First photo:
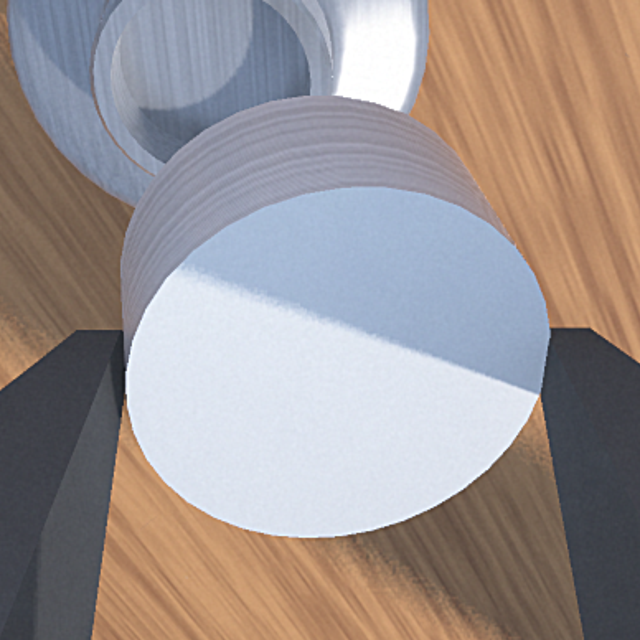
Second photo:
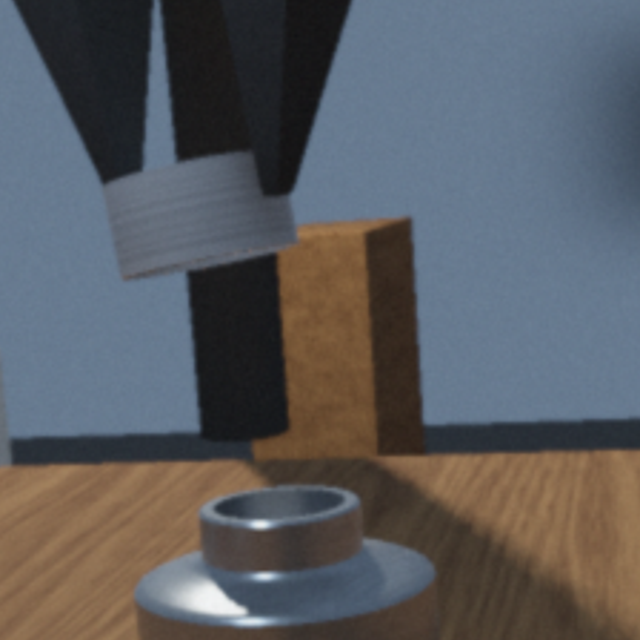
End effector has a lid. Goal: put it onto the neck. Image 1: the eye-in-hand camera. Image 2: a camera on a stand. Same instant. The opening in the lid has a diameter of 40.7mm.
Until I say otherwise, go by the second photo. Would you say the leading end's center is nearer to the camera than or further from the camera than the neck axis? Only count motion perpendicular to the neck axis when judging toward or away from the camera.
further
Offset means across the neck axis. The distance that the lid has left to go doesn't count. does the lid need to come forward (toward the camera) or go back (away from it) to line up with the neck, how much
forward, 9.6 mm
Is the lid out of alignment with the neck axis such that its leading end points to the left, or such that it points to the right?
right
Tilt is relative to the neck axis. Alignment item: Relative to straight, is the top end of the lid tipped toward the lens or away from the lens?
The top end is tipped 5° away from the lens.
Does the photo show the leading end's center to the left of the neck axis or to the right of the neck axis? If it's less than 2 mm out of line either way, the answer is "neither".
left
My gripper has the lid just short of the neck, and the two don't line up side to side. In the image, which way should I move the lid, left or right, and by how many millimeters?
Right, 12.0 mm
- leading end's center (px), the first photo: (307, 272)
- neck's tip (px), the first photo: (210, 85)
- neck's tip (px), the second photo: (279, 503)
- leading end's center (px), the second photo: (210, 262)
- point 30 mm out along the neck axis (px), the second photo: (269, 379)
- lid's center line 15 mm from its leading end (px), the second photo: (197, 200)
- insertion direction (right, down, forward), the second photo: [0.07, 0.98, 0.16]
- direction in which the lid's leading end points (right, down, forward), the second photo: [0.20, 0.98, 0.07]
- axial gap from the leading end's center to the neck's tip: 0.0579 m
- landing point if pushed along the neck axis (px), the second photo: (229, 498)
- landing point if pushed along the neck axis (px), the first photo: (306, 80)
